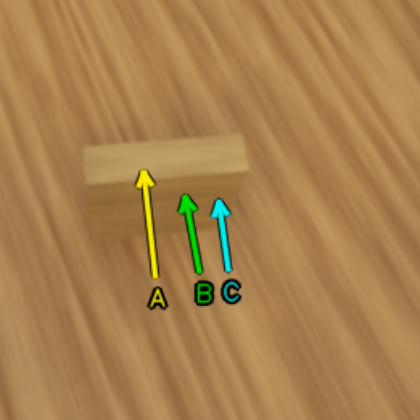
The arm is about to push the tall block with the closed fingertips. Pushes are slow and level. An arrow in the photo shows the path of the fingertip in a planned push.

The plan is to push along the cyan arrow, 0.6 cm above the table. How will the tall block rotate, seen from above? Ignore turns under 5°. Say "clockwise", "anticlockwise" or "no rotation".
anticlockwise
